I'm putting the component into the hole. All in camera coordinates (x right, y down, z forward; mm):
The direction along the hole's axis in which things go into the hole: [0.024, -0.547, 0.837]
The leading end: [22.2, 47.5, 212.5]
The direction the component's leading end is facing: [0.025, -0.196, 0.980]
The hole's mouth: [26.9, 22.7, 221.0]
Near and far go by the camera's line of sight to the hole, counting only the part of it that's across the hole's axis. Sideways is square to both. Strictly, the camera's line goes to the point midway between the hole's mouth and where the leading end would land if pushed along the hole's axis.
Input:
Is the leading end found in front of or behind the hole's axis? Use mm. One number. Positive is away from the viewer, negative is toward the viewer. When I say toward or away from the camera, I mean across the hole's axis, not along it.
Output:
15.4

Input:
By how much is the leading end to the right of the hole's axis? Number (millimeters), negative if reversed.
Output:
-6.4

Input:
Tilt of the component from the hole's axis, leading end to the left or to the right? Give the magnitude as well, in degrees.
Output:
left, 3°

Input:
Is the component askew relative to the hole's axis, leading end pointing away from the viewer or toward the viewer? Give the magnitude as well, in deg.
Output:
away, 22°
